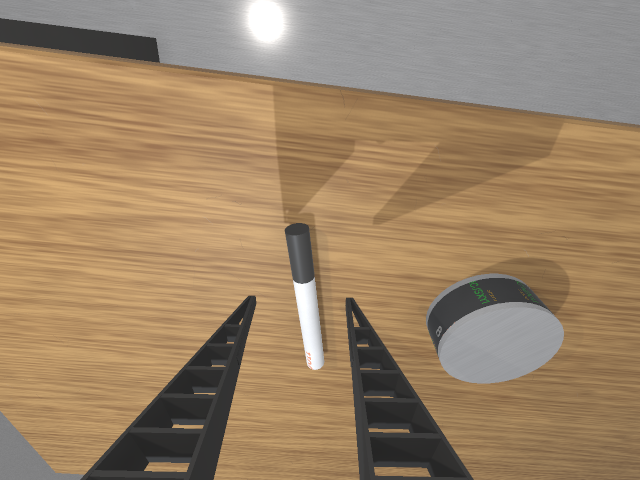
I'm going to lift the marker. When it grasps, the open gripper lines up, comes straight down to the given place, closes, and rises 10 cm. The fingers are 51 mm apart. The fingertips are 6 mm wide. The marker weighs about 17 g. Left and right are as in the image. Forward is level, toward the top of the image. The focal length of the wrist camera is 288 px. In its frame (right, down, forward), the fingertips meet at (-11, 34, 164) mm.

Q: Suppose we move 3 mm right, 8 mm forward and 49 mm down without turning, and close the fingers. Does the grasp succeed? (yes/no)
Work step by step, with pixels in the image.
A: Open fingertips: (273, 242) and (346, 243)
Their height above the table: 2 mm
Way in: clear.
The fingers overlap it by 14 mm from their tips.
Width at the pads: 15 mm
Once gripped, the pads press on it head-on.
Weight: about 17 g
Center of mass: (307, 305), 56 mm horizontally from the middle of where it's gripped
The pads can hold that.
Answer: yes
